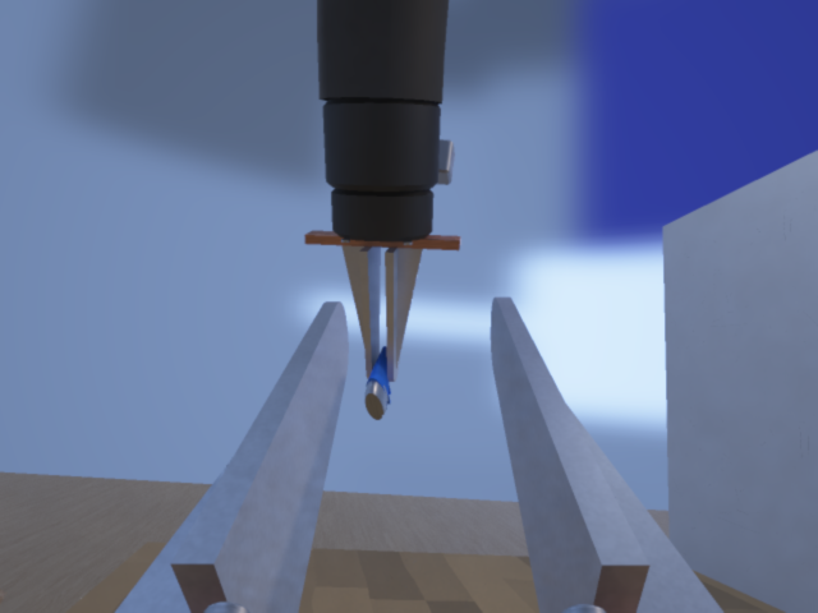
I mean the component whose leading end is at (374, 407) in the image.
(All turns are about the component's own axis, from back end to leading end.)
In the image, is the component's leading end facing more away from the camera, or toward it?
toward
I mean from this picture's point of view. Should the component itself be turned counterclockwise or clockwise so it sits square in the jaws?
clockwise
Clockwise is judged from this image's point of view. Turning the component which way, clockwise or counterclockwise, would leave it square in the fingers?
clockwise
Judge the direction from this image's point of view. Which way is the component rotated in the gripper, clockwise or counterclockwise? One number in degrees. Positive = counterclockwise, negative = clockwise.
+5
